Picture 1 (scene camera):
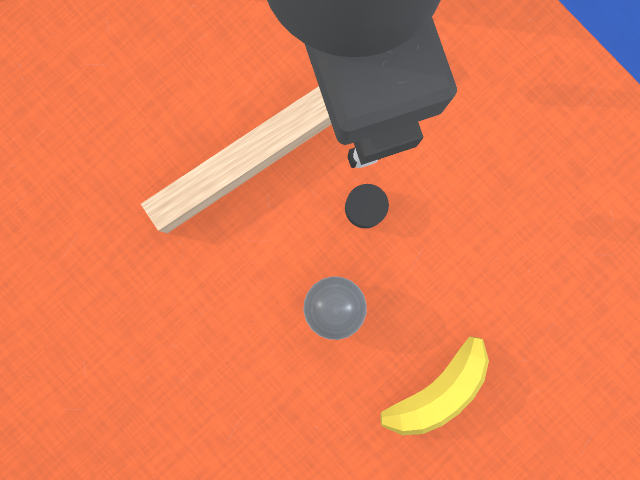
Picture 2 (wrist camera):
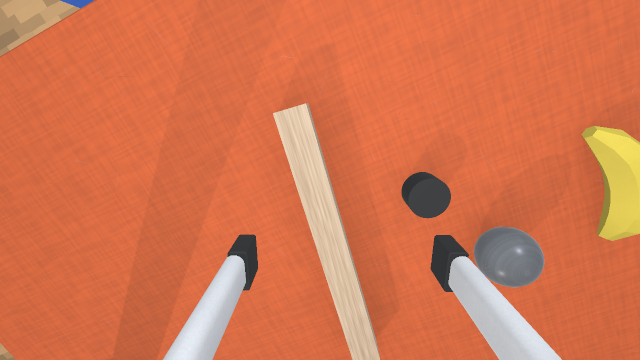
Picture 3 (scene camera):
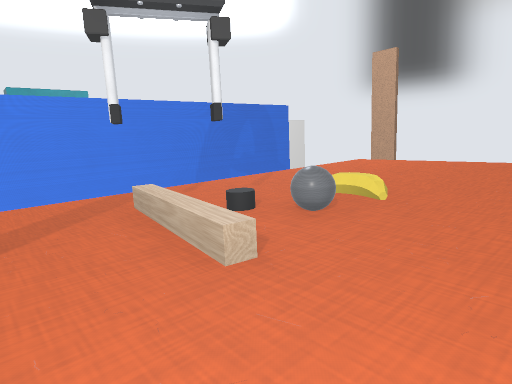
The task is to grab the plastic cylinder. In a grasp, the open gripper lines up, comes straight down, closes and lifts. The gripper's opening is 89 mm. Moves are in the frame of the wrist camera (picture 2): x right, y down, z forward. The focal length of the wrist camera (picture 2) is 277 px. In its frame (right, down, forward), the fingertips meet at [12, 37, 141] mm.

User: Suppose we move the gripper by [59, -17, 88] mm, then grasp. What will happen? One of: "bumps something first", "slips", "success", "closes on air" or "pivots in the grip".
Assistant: success

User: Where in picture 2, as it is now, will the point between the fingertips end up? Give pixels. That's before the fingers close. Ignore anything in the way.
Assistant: [406, 203]

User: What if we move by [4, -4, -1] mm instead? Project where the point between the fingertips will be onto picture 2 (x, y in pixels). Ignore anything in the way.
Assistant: [352, 245]

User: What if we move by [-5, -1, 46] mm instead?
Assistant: [331, 232]

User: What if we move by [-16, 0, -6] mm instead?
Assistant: [311, 255]

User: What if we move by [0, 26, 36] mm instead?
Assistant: [339, 277]
